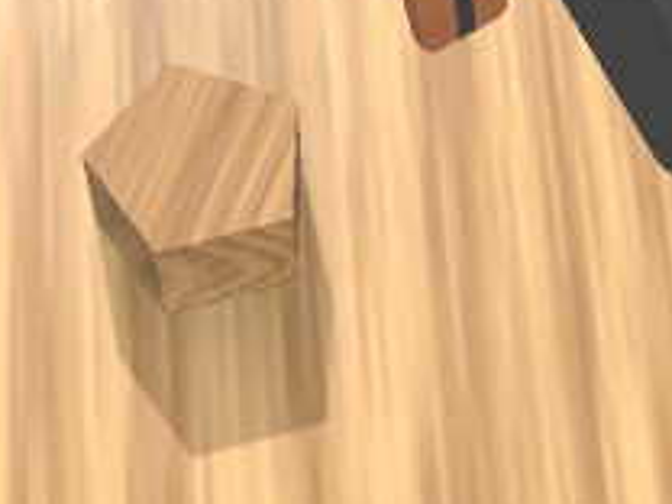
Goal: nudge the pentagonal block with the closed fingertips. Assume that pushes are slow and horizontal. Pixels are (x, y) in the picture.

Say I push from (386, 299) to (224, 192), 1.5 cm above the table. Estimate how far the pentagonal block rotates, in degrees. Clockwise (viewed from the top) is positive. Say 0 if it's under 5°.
0
